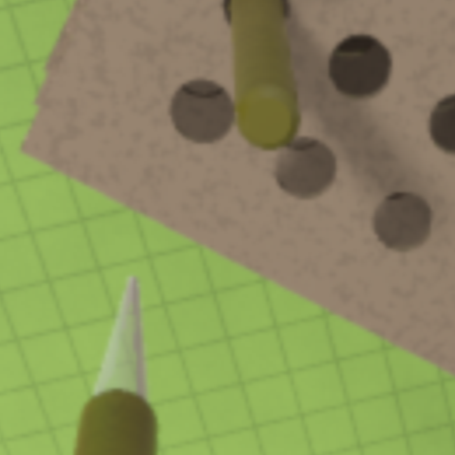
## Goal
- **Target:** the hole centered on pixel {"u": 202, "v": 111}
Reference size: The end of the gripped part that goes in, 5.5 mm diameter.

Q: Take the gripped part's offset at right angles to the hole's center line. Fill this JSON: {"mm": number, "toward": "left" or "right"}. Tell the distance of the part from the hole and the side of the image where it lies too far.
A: {"mm": 7.0, "toward": "left"}

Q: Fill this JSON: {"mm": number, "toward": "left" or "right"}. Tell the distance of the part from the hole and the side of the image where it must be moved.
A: {"mm": 7.0, "toward": "right"}

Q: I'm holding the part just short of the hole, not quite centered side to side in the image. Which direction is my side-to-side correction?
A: Rightward.

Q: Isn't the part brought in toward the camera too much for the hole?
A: No

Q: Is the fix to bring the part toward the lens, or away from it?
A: Toward the lens, 3.8 mm.

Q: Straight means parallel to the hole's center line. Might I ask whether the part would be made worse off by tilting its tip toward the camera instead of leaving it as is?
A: No

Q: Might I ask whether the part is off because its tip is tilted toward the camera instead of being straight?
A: No

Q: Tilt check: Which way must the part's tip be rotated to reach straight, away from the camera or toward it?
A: The tip must be rotated 4° toward the camera.
